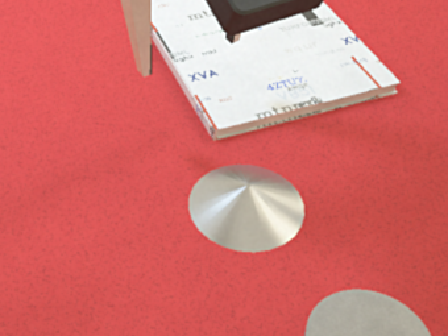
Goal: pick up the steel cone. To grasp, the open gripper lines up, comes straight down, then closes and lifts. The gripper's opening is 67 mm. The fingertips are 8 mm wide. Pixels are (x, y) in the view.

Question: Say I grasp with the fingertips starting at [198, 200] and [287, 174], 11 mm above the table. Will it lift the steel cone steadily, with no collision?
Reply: No
